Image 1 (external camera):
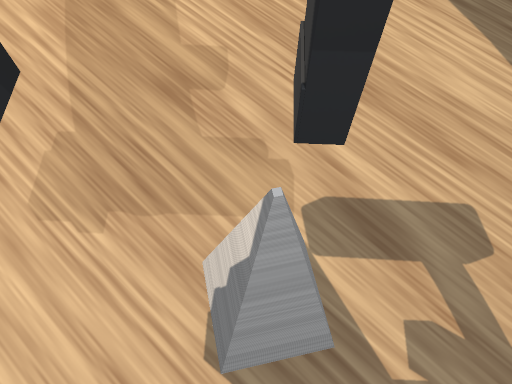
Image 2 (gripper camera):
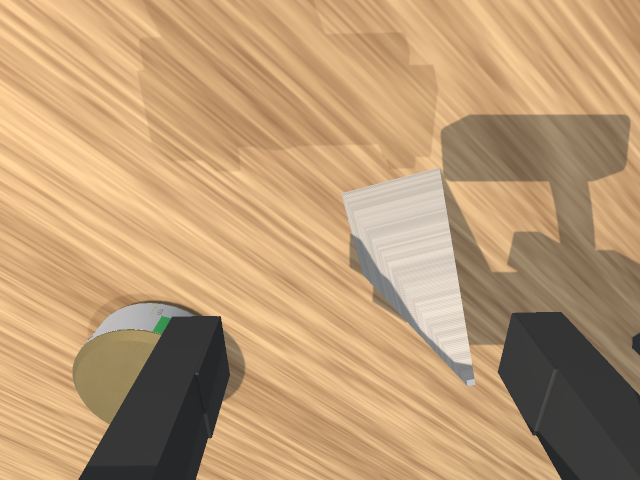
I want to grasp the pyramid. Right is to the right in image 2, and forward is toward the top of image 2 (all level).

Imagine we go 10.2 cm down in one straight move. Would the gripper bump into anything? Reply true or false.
true
